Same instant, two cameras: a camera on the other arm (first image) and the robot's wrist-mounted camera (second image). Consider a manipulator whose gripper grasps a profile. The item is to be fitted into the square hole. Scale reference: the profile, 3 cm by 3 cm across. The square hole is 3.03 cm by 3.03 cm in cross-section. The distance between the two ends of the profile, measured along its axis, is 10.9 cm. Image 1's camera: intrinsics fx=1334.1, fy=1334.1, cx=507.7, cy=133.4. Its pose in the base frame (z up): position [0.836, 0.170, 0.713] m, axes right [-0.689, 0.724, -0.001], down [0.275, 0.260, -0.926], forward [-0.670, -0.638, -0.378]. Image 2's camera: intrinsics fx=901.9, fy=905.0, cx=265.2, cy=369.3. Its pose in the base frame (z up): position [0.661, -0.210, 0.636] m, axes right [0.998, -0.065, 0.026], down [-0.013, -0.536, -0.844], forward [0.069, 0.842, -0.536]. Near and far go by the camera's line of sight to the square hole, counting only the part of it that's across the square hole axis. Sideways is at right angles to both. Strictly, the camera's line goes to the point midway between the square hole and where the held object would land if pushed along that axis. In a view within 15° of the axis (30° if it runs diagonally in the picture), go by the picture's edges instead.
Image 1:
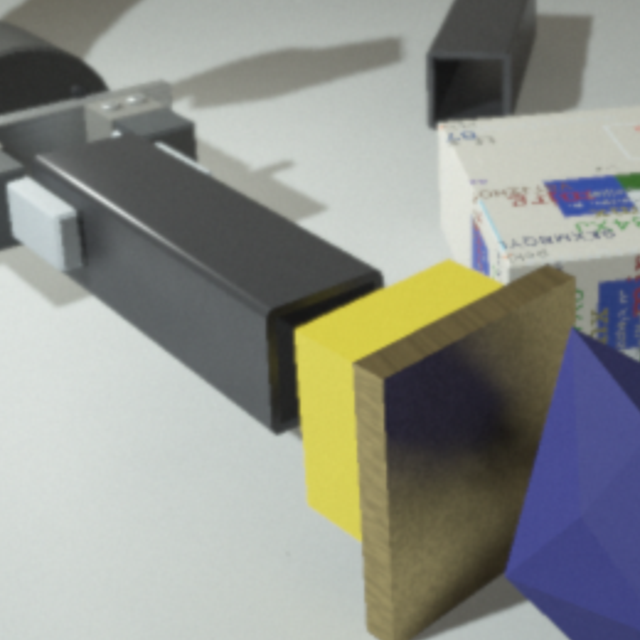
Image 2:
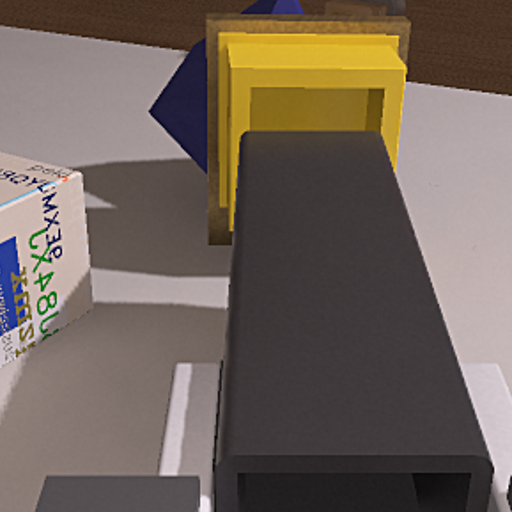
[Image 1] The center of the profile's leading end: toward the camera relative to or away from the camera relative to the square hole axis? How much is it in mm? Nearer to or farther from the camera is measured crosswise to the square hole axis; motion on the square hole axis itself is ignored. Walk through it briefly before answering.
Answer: Image 1: tip at (328, 351), square hole at (378, 378)
Image 2: tip at (309, 198), square hole at (314, 153)
Let g be the gap along the axis, d the offset away from image 1's camera, and s the offset downward in image 1
s ≈ 0.3 mm
In image 1 it looks 11.9 mm out along the axis: 0.76 g - 0.65 d = 11.9
In image 2 it looks -3.9 mm across the axis (right is positive): -0.91 d + 0.41 s = -3.9
Solving: g = 19.4 mm, d = 4.4 mm
Final answer: 4.4 mm away

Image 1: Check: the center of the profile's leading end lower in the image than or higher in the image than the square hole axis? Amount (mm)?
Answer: 0.3 mm lower

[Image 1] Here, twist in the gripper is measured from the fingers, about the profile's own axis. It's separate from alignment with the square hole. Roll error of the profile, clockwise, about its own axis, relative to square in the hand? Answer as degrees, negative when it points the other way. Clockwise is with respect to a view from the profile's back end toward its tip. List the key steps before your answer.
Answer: Across its tip, its midline runs from (268, 376) to (384, 328)
Square in the fingers, that would run from (268, 376) to (384, 328)
So it's rolled about 0°
Final answer: 0

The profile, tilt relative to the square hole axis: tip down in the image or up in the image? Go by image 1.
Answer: Down

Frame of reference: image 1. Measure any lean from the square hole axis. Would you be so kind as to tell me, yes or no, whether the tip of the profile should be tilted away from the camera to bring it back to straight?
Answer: Yes

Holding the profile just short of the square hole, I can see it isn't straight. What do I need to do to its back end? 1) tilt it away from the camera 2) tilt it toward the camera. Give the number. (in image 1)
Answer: 2

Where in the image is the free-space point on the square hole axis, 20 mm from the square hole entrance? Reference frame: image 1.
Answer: (314, 342)

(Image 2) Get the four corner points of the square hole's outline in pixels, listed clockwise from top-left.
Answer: (250, 87), (384, 88), (372, 214), (248, 214)

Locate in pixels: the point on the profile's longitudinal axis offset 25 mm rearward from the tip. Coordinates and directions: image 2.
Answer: (315, 248)

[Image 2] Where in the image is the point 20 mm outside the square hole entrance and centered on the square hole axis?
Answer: (324, 185)

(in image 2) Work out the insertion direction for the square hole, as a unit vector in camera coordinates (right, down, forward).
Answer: [-0.06, -0.54, 0.84]

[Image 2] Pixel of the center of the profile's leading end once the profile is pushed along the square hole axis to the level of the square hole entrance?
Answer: (301, 167)

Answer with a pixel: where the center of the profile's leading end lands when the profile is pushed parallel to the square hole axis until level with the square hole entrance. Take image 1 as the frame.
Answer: (389, 386)

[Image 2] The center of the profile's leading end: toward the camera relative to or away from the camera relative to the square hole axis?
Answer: Away
